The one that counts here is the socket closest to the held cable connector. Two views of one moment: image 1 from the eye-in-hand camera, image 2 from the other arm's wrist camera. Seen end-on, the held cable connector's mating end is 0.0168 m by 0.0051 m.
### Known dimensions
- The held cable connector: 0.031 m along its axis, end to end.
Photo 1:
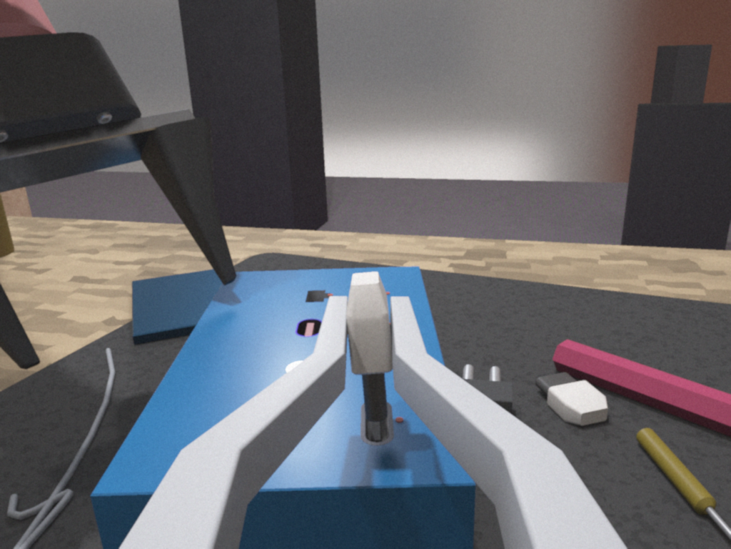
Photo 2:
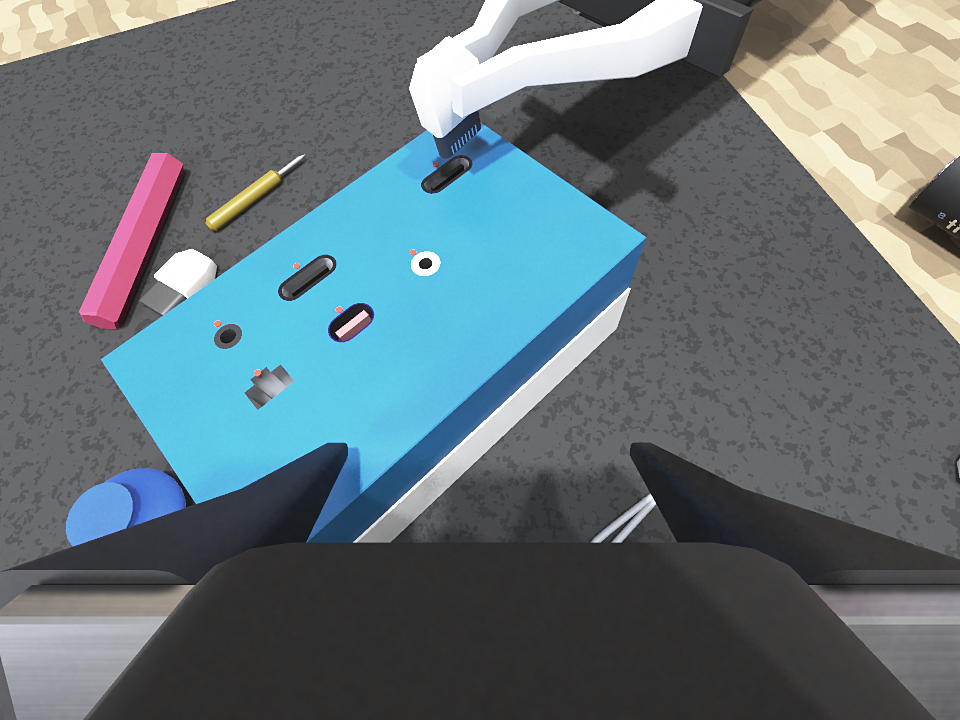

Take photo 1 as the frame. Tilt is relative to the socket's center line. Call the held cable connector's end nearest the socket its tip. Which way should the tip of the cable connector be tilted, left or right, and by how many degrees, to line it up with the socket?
Left, 3 degrees

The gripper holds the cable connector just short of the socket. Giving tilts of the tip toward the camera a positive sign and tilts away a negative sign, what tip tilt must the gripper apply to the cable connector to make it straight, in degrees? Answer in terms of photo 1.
-8°

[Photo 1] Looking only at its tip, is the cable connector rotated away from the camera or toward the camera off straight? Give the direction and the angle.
Toward the camera, 8°

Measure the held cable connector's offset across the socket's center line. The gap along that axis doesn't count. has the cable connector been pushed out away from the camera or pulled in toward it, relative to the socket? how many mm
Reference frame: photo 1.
pulled in toward the camera, 7.2 mm
